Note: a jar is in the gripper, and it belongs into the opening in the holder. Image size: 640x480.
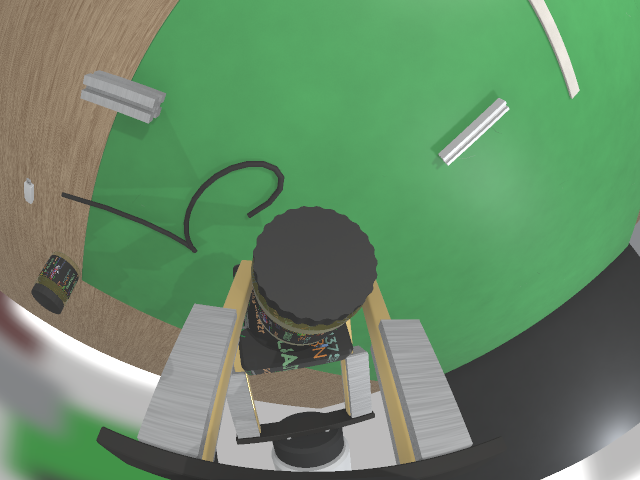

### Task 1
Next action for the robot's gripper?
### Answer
Tilt the jar's rear end 3 deg left and 9 deg away from the camera, pivoting on its leading end. Shift the jar 8.1 mm left. Then slide it straight in.
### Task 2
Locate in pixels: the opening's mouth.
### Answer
[287, 307]
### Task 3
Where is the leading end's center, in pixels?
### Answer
[299, 303]
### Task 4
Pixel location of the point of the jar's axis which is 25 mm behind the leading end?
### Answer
[303, 292]
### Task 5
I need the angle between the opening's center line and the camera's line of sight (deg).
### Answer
25 deg
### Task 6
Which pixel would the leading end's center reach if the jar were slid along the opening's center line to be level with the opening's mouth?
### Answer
[298, 310]
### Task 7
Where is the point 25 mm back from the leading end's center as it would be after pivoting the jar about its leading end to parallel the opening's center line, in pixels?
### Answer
[302, 285]
